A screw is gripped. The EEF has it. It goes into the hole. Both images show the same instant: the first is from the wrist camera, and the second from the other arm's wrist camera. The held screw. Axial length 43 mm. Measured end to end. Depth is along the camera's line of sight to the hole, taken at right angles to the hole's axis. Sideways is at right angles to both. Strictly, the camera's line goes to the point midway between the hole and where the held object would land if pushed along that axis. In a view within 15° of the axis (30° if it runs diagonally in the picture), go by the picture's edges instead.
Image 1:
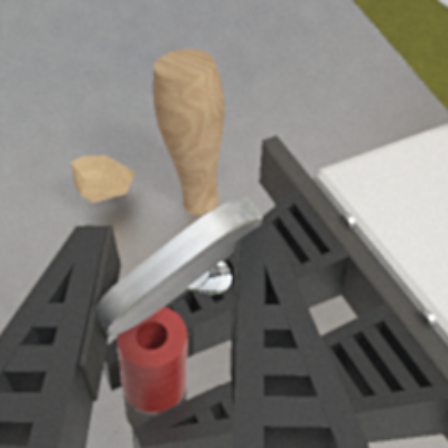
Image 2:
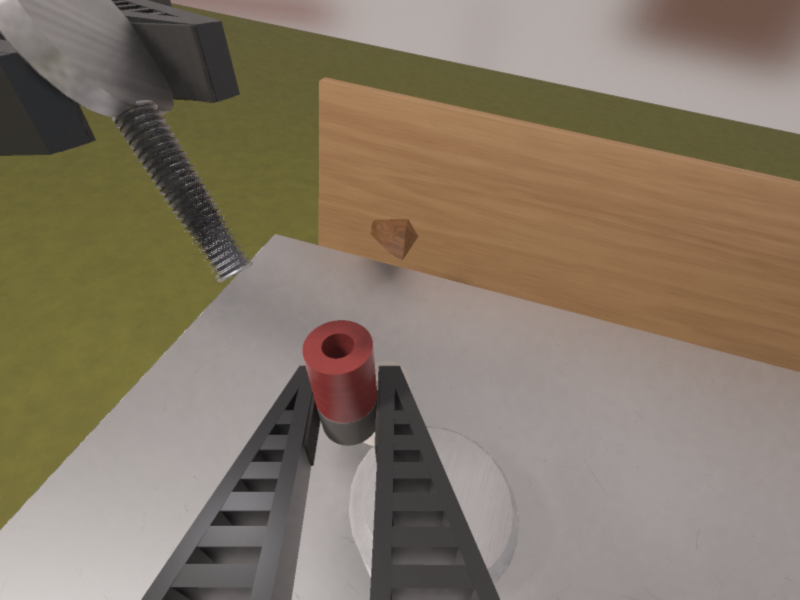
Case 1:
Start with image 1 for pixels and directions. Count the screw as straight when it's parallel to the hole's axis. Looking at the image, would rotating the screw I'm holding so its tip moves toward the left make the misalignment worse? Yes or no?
No
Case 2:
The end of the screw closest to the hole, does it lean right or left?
It leans right.
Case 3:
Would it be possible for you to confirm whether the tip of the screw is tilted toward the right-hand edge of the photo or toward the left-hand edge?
It is tilted toward the right-hand edge.
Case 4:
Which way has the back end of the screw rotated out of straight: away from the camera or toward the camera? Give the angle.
Toward the camera, 34°
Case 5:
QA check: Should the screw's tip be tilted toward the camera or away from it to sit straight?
The tip should be tilted 34° toward the camera.
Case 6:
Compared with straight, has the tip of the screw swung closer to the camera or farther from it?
farther
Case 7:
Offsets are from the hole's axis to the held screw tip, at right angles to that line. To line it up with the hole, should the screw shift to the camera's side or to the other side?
the other side
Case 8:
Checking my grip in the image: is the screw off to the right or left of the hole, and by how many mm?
Right, 12.6 mm
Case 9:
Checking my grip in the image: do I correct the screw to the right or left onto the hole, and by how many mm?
Left, 12.6 mm
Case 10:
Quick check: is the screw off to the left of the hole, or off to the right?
It's off to the right.
